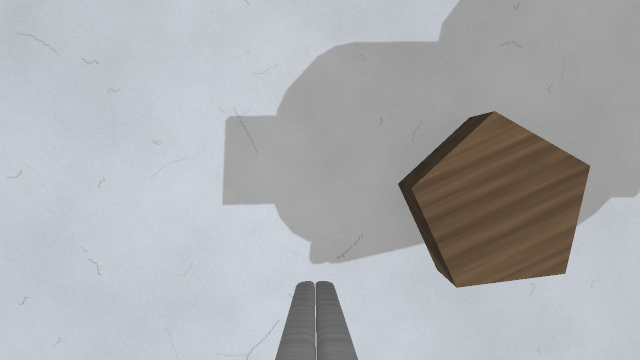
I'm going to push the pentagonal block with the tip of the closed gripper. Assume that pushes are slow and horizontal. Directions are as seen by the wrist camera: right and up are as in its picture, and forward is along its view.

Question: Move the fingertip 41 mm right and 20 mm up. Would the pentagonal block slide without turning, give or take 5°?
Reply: Yes

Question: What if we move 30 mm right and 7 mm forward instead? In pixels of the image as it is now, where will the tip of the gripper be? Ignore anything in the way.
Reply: (409, 282)

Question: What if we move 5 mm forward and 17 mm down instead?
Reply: (315, 336)
